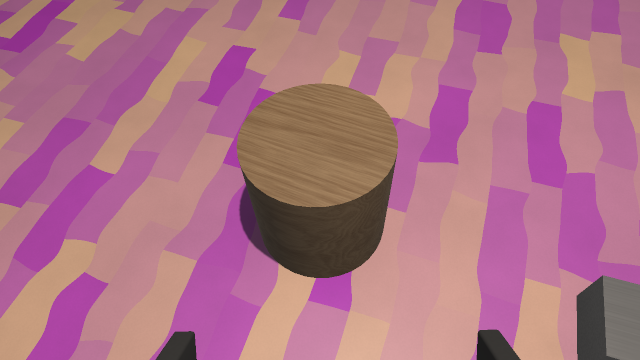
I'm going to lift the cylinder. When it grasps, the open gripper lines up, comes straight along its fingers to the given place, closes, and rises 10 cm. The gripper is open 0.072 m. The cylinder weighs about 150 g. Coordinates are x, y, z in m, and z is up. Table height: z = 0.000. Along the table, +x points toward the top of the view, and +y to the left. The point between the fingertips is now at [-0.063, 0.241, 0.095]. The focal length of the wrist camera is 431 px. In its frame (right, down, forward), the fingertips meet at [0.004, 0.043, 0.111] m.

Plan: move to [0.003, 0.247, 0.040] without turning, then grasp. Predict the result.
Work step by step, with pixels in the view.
Open fingertips: [239, 225] and [399, 223]
Their height above the table: 0.040 m
Way in: clear.
The fingers overlap it by 0.015 m from their tips.
They meet a corner or a slope.
That's too steep for friction to hold.
Answer: It slips out as the fingers close.

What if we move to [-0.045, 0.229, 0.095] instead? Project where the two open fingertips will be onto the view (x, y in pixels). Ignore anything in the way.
[249, 278] and [506, 276]
